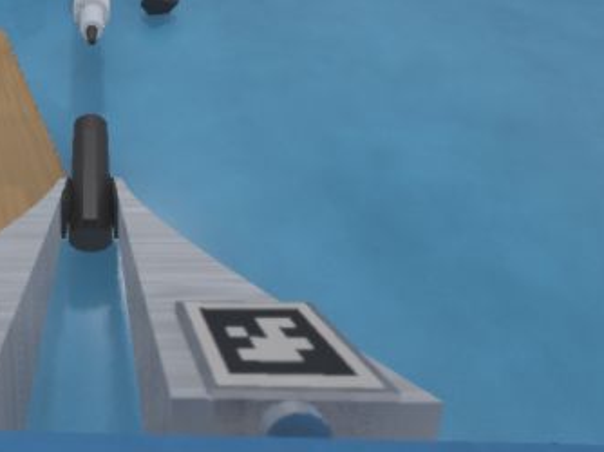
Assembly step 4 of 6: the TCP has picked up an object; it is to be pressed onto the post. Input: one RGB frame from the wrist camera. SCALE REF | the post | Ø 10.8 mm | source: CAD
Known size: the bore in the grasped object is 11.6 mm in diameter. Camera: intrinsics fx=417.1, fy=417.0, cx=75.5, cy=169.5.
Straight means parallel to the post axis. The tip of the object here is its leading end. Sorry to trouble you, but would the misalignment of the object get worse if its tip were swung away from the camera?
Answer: Yes
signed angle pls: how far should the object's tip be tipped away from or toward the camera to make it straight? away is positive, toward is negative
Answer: -3°
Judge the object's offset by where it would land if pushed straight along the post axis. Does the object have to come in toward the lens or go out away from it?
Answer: in
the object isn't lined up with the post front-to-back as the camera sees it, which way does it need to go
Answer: forward, toward the camera
